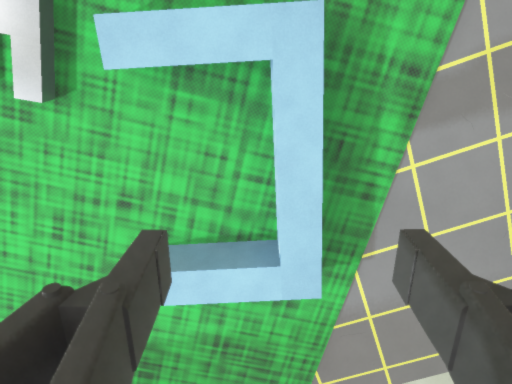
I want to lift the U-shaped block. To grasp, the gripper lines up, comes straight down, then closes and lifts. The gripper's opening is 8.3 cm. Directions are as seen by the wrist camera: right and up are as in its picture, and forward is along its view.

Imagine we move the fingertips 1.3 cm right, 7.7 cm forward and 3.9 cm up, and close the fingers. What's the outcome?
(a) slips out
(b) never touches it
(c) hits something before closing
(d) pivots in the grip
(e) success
e

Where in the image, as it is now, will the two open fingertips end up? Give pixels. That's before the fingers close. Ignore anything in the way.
(223, 165) and (368, 165)
